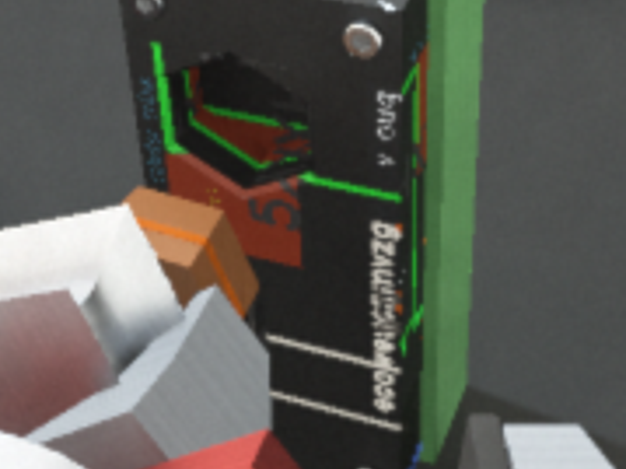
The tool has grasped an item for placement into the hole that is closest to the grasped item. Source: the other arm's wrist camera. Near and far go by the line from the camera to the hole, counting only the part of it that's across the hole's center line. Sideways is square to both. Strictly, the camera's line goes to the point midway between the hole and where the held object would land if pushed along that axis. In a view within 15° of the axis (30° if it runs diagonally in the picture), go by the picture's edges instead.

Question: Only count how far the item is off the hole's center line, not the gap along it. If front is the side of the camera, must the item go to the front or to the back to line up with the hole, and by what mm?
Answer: To the front, 4.6 mm.

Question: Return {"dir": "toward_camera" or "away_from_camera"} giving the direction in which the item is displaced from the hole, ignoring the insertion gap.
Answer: {"dir": "away_from_camera"}

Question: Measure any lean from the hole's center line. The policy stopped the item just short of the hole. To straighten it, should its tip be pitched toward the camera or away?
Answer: Its tip should be pitched toward the camera.

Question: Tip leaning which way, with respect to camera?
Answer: Away from the camera.

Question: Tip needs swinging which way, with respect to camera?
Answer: Toward the camera.

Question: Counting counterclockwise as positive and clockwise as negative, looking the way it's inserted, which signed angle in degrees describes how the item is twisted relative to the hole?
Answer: 23°

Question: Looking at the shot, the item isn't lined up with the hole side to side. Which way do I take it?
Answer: Left

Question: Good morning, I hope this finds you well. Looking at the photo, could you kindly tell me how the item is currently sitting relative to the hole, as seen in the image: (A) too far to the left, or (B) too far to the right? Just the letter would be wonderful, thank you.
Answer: B
